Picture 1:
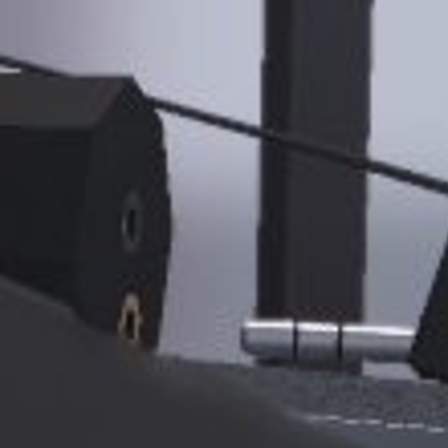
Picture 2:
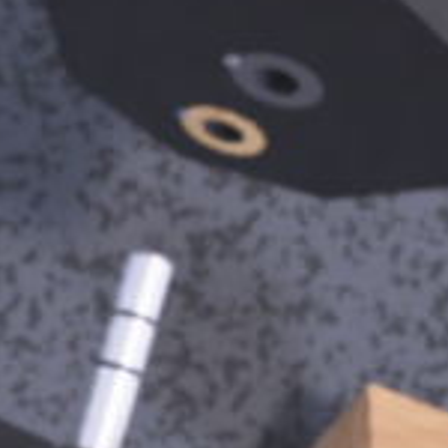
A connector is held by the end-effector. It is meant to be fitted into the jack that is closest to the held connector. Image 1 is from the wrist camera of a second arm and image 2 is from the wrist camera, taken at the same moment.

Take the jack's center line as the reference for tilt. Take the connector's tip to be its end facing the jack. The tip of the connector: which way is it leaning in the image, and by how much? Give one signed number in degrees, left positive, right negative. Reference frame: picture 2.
7°
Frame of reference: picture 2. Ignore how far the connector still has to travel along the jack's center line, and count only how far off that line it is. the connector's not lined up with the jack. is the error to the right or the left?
to the left
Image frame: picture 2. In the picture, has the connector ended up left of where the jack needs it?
Yes
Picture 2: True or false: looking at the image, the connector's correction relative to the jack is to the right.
True
